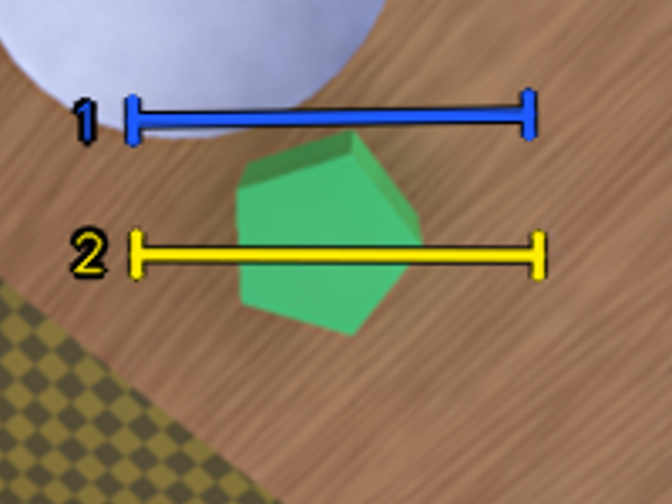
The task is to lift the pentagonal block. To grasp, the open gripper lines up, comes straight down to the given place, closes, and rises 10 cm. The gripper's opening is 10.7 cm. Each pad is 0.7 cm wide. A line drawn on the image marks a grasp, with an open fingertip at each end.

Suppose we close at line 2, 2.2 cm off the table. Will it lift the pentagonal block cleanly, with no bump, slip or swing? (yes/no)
yes
